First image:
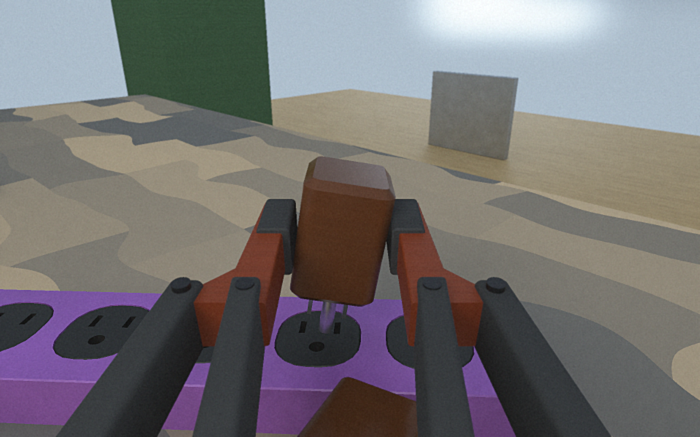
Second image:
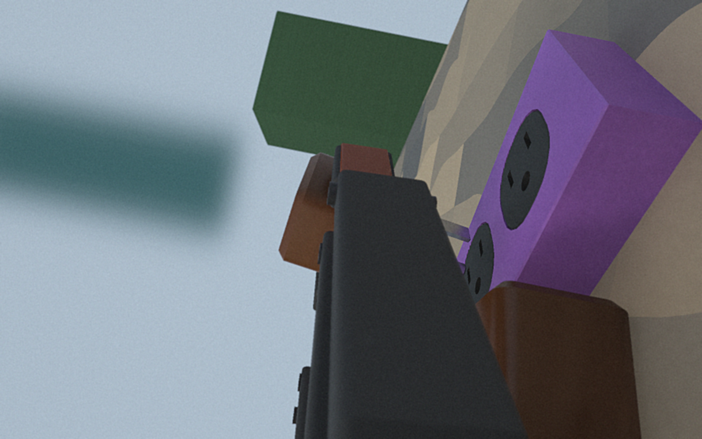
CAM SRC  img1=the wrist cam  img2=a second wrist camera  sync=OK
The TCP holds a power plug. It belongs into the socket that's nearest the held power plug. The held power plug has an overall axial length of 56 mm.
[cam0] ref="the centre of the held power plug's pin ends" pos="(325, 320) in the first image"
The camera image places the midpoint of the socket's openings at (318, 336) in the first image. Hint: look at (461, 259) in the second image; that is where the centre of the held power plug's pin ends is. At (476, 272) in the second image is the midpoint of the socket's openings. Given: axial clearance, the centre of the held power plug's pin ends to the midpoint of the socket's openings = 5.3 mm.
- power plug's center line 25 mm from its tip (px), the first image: (336, 259)
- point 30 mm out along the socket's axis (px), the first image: (316, 262)
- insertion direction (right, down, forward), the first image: [0.00, 0.92, 0.39]
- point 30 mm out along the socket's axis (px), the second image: (384, 254)
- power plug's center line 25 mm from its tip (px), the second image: (389, 234)
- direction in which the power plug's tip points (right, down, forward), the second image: [0.94, 0.32, 0.09]
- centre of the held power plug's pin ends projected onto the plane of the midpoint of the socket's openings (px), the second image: (477, 262)
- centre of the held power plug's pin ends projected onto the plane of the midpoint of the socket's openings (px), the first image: (326, 332)
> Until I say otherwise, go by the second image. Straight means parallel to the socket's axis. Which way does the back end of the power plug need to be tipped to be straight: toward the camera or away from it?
The back end needs to be tipped away from the camera.
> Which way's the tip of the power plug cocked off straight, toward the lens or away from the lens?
Away
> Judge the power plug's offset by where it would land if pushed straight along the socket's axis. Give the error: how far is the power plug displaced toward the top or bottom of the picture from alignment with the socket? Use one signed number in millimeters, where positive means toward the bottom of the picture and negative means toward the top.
-3.3 mm
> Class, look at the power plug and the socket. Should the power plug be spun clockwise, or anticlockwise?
clockwise
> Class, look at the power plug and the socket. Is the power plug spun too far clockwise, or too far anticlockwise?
anticlockwise
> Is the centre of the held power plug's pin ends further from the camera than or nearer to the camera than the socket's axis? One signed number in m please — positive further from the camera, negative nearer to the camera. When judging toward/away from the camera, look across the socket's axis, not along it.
0.0000
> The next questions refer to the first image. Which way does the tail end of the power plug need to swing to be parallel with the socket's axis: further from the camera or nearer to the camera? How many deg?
0.8° further
